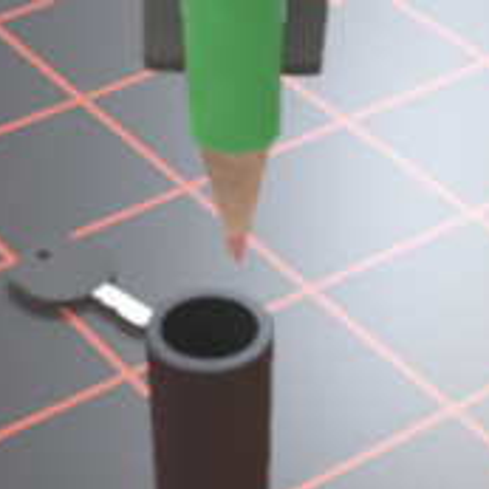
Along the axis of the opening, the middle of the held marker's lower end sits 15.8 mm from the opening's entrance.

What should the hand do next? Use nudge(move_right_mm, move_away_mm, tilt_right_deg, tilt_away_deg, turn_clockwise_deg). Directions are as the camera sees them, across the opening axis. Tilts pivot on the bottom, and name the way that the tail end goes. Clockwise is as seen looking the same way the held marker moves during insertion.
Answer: nudge(-5.4, 0.5, 1, -2, 0)
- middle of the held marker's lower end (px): (236, 260)
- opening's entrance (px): (209, 327)
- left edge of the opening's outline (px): (159, 327)
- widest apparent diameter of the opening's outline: 101 px
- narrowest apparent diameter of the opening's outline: 65 px
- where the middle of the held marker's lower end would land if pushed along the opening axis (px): (236, 328)
